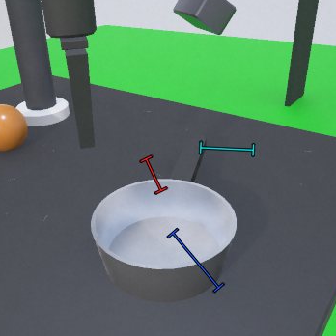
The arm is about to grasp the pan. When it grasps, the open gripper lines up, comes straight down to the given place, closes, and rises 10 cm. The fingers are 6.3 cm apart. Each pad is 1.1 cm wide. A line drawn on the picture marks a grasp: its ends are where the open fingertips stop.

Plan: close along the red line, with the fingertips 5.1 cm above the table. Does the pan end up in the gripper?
No.
